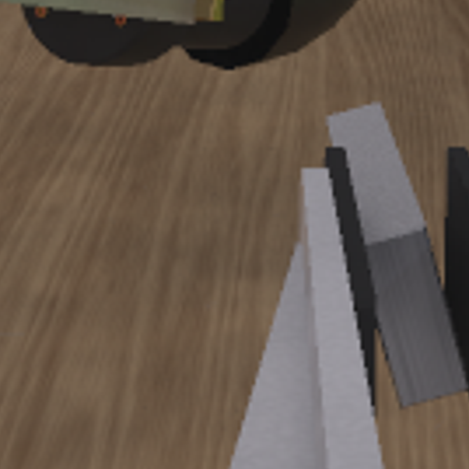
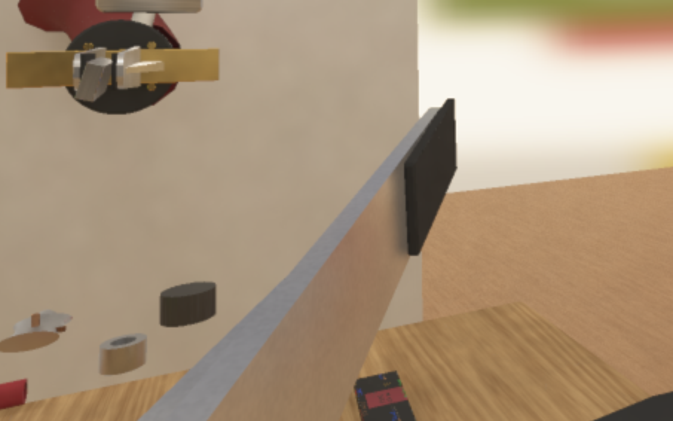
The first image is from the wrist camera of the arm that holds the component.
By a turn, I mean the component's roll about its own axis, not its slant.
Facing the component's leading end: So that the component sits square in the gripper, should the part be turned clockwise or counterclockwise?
counterclockwise

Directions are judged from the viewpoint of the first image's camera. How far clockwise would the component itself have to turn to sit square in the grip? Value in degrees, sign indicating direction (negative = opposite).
16

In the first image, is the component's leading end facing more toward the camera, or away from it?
away
